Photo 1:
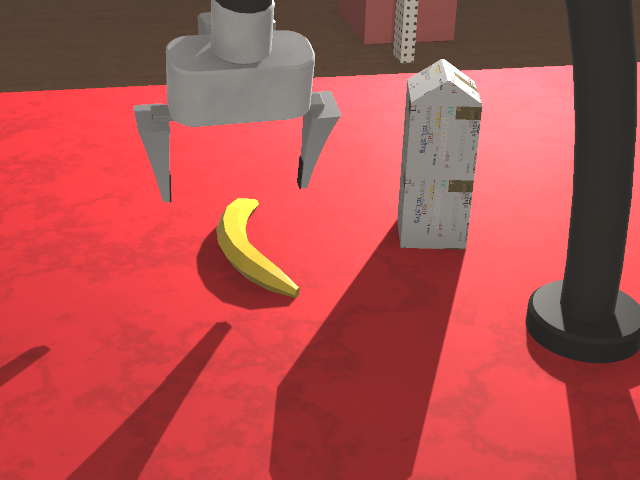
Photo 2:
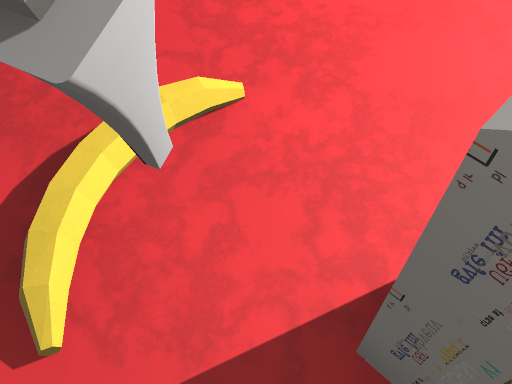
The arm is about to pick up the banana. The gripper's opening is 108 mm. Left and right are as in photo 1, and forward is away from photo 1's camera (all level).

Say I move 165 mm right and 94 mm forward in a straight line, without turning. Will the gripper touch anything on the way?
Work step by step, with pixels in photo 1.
Path of the gripper's tip: (235, 192) to (421, 150)
Height above the table: 67 mm to 67 mm
After 72 mm, a finger hits the carton at (411, 102).
Answer: Yes.
